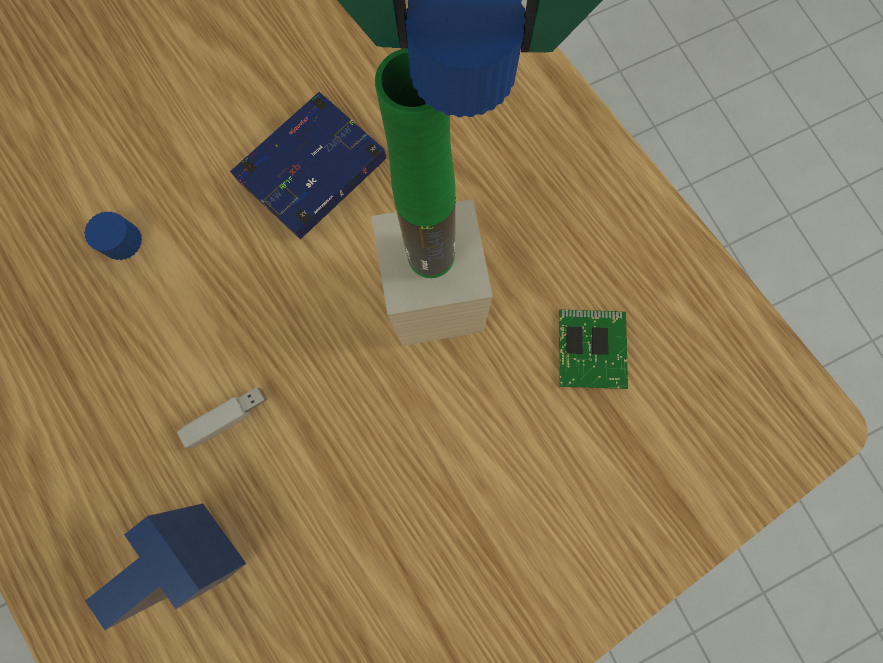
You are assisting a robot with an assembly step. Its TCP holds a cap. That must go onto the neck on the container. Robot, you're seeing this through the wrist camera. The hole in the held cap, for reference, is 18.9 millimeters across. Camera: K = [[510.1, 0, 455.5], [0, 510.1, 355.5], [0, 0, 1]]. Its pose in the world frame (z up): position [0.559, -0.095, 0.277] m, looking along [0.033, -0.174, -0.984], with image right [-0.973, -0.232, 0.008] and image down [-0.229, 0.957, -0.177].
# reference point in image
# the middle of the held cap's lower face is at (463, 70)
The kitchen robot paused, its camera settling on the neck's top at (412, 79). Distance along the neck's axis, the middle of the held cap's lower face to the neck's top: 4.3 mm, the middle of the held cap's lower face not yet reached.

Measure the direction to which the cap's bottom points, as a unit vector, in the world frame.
[0.01, 0.02, -1.00]
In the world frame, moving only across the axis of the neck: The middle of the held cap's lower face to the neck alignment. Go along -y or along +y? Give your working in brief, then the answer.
Move right ≈ -11.3 mm, along [-0.96, -0.27, 0.00]
Move farther from the camera ≈ 1.6 mm, along [0.27, -0.96, 0.00]
y: -11.3 × -0.27 + 1.6 × -0.96 = 1.5 mm
=> +y
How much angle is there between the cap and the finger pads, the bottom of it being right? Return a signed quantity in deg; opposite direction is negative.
-1
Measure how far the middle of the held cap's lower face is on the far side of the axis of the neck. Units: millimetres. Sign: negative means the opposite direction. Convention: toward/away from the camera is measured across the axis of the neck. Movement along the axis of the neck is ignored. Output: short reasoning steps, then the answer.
Bottom at (463, 70), neck at (412, 79)
Gap along the axis ≈ 4.3 mm
Pushed straight on, it lands at (462, 84)
Its miss has a component of 6.3 px closer to the camera
Scale that way ≈ 3.95 px/mm
Offset = 6.3 / 3.95 = 1.6 mm
=> -1.6
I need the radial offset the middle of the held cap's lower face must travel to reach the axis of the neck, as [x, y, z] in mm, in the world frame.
[11.3, 1.5, 0.0]
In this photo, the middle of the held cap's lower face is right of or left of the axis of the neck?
right
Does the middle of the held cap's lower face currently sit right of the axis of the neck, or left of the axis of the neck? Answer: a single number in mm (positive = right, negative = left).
11.3
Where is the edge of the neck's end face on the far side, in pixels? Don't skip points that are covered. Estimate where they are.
(411, 46)
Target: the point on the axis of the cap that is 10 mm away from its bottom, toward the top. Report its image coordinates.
(464, 32)
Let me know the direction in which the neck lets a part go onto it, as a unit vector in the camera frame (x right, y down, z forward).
[-0.01, 0.18, 0.98]
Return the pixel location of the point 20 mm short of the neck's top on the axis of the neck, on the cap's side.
(403, 3)
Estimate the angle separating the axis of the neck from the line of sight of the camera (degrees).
39 deg
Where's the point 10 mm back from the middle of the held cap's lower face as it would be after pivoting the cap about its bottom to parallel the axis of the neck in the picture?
(464, 33)
